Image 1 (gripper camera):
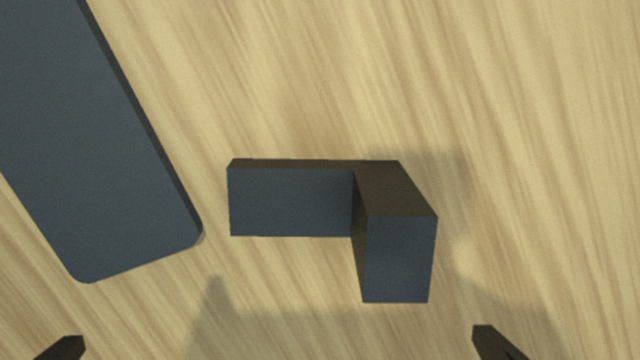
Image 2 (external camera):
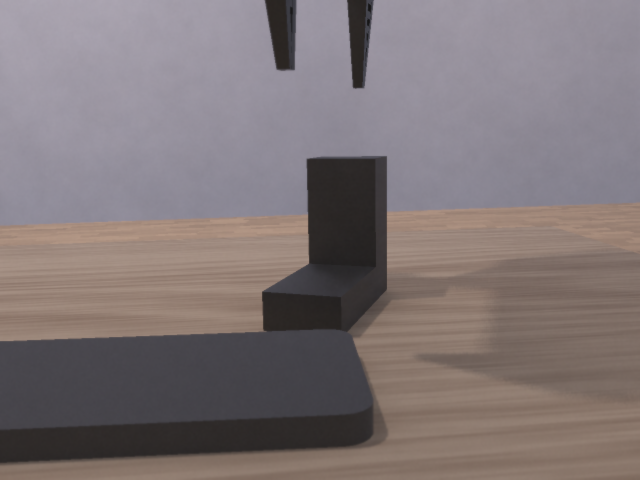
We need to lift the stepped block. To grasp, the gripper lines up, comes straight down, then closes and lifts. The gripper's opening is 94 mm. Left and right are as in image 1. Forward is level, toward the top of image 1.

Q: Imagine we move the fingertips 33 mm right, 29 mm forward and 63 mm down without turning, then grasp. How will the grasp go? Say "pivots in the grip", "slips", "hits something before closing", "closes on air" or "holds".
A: closes on air

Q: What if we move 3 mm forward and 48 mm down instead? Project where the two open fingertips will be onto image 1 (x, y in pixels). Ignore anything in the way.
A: [155, 240] and [422, 233]
